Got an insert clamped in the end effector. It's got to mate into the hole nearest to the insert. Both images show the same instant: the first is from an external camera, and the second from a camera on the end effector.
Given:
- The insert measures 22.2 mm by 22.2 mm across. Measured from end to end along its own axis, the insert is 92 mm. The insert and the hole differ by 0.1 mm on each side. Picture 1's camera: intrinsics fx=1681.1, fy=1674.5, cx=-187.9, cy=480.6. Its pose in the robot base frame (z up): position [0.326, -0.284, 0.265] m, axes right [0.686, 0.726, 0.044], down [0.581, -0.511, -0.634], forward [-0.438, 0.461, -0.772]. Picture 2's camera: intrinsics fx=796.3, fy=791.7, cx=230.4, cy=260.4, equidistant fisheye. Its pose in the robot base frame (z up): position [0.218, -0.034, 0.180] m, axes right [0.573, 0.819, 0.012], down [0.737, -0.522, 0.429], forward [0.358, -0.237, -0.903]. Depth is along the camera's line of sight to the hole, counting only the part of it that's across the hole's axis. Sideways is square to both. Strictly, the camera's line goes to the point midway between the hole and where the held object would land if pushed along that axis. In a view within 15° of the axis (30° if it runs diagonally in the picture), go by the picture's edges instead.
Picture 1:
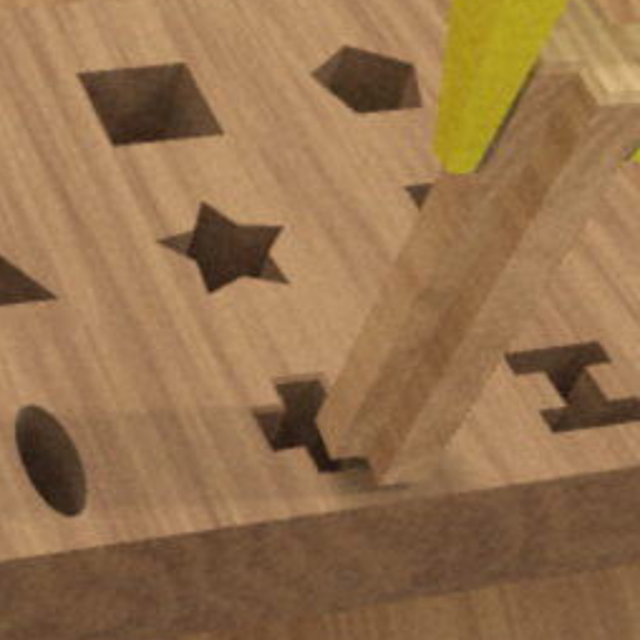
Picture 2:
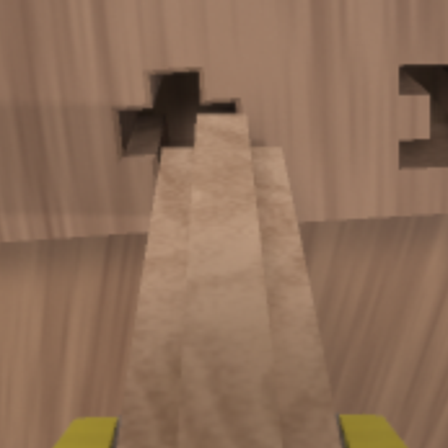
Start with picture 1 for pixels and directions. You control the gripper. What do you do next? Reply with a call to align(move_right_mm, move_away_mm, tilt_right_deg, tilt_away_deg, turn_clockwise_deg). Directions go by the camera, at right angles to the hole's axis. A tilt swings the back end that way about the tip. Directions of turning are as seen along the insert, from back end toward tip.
align(-10.7, 0.5, -3, 3, -3)
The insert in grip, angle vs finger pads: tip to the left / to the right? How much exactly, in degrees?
0°
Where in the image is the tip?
(378, 437)
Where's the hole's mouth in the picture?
(320, 421)
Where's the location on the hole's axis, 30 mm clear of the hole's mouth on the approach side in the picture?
(368, 307)
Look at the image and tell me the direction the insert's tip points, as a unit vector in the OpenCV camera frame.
[-0.06, 0.58, 0.81]
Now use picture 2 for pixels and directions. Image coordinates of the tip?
(222, 167)
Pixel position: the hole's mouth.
(178, 130)
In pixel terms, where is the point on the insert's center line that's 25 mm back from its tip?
(223, 226)
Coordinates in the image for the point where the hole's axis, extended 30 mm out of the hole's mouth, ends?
(169, 184)
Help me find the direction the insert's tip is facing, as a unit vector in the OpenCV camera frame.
[-0.02, -0.49, 0.87]
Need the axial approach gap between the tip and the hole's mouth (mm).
2.1
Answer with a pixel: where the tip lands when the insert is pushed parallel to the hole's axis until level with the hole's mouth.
(222, 164)
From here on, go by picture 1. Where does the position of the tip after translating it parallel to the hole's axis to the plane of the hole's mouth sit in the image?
(375, 445)
